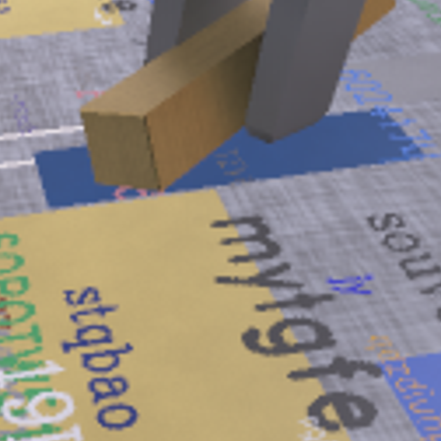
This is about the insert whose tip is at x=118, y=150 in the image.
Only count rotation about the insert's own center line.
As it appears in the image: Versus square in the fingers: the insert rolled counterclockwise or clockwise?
Counterclockwise
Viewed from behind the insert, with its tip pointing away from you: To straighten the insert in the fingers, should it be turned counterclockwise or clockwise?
Counterclockwise
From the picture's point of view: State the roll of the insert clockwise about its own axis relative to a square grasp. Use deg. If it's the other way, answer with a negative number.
-19
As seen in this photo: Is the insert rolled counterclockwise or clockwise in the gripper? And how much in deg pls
Counterclockwise, 19°
